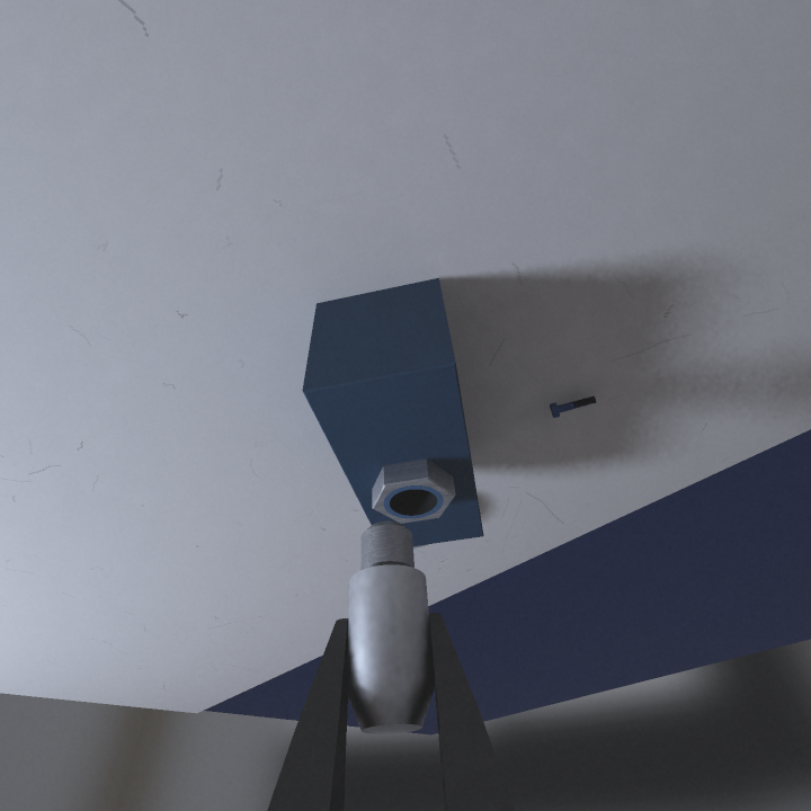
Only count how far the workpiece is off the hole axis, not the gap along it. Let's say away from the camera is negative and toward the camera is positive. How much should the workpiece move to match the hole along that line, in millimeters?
-5.2 mm

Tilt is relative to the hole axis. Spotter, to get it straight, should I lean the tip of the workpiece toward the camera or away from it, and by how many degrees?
Away from the camera, 2°

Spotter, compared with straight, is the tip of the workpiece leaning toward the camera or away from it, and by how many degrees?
Toward the camera, 2°

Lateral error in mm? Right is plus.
-8.0 mm
